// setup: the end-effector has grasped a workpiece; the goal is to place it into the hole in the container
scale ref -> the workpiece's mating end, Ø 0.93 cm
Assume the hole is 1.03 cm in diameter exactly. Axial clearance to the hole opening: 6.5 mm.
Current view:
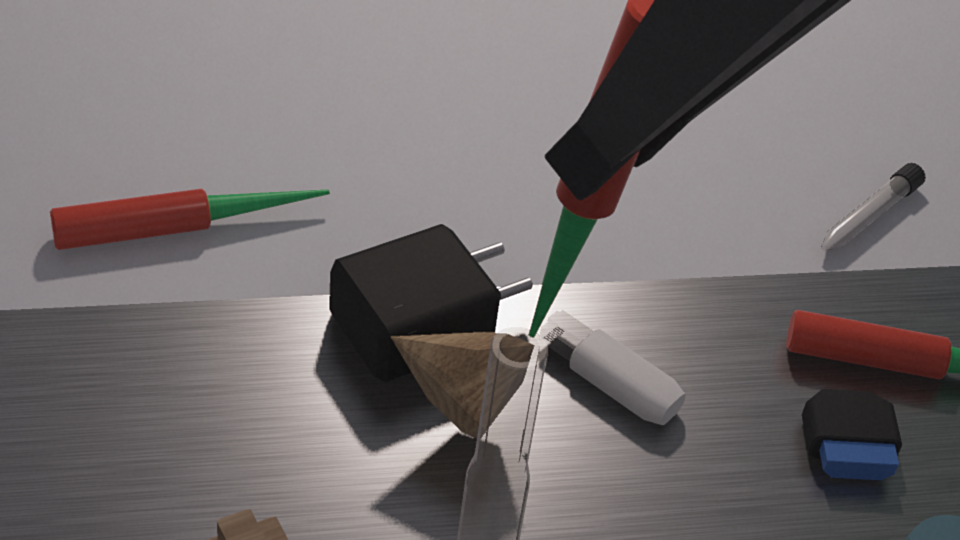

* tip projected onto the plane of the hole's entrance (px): [528, 352]

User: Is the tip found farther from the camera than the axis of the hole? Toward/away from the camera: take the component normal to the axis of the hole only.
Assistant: no

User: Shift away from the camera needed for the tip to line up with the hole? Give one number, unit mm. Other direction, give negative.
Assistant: 1

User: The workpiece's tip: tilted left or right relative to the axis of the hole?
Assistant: left
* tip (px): [531, 335]
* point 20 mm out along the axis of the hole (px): [528, 292]
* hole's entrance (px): [519, 347]
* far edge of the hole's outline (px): [521, 332]
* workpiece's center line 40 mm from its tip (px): [579, 215]

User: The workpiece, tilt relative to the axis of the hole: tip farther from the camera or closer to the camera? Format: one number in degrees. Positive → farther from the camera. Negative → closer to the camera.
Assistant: -6

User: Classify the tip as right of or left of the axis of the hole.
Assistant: right

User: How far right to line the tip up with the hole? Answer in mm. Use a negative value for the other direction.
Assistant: -3
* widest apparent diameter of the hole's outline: 40 px
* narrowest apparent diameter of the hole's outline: 30 px
